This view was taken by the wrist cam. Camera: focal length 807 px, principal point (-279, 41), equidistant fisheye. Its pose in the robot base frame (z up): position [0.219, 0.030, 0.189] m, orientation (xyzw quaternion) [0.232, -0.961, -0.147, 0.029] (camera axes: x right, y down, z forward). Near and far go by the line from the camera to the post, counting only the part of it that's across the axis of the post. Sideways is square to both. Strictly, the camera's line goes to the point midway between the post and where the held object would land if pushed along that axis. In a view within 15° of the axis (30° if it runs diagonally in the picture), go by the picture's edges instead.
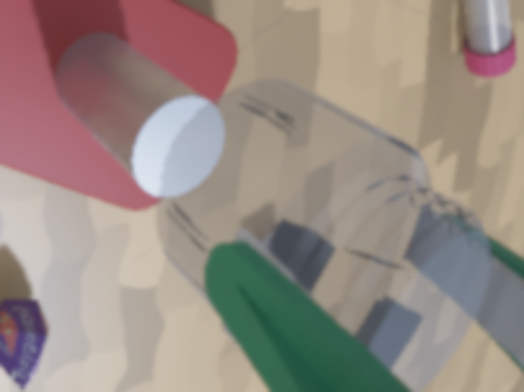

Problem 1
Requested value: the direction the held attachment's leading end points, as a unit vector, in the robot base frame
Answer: [-0.02, 0.04, -1.00]
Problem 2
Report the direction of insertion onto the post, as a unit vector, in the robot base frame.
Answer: [0.00, 0.00, -1.00]
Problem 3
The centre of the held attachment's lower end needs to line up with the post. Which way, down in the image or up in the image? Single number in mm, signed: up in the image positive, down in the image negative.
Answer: -2.9
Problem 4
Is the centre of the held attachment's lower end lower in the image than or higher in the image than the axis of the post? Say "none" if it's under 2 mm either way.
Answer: higher
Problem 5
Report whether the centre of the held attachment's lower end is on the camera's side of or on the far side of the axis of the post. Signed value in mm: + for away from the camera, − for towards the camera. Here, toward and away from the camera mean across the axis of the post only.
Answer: -5.5
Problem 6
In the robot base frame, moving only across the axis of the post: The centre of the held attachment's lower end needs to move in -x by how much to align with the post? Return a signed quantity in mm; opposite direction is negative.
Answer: 5.1
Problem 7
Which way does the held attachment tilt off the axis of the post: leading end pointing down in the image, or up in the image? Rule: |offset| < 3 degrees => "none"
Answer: none
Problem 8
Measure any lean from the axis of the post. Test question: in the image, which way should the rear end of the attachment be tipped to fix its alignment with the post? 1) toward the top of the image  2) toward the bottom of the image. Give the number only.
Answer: 2
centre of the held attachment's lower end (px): (223, 166)
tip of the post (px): (180, 148)
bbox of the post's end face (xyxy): [133, 97, 224, 196]
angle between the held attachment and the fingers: 3 degrees
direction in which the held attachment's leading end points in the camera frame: [0.01, -0.25, 0.97]
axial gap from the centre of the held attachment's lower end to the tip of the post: 19.9 mm
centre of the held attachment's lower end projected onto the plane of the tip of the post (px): (173, 123)
